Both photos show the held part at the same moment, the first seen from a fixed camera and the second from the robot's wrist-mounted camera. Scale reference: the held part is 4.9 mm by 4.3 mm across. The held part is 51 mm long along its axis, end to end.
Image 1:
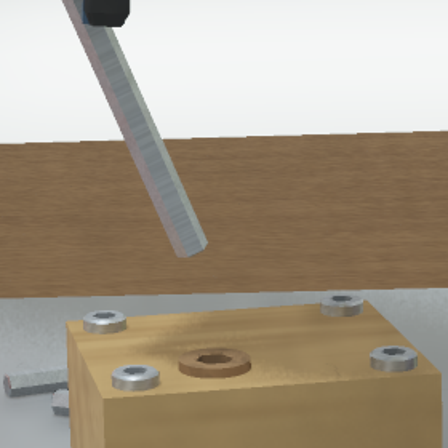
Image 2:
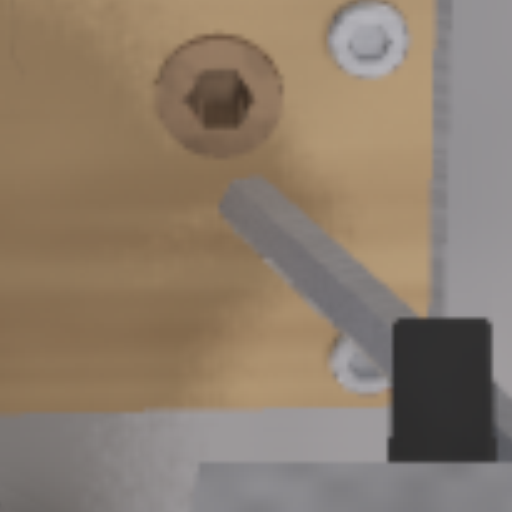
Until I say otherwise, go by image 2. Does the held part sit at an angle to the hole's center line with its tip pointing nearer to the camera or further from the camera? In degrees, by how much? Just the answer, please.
further, 3°

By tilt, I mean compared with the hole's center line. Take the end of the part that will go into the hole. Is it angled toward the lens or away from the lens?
Away from the lens

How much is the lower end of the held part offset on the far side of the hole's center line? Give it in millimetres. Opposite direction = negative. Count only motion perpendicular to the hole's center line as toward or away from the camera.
2.4

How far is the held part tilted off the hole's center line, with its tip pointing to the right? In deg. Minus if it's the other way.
-22

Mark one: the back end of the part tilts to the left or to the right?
right

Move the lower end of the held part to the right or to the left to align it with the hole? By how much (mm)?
left, 2.3 mm

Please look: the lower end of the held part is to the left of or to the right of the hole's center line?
right
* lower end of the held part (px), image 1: (193, 251)
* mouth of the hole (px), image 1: (214, 358)
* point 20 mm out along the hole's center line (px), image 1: (211, 224)
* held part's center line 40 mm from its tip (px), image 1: (82, 3)
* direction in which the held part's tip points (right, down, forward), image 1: [0.41, 0.88, 0.26]
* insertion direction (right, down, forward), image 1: [0.04, 0.98, 0.21]
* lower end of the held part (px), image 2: (246, 202)
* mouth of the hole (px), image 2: (219, 99)
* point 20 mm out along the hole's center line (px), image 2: (215, 196)
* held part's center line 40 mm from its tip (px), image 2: (484, 423)
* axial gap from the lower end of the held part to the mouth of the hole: 15.5 mm
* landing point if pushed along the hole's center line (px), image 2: (247, 127)
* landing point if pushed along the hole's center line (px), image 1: (196, 354)

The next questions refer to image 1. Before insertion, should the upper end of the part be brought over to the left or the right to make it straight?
right

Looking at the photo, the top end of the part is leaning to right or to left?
left

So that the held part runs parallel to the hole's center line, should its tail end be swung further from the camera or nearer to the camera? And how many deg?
further, 6°

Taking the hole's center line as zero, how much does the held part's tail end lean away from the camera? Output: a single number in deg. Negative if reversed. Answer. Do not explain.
-6
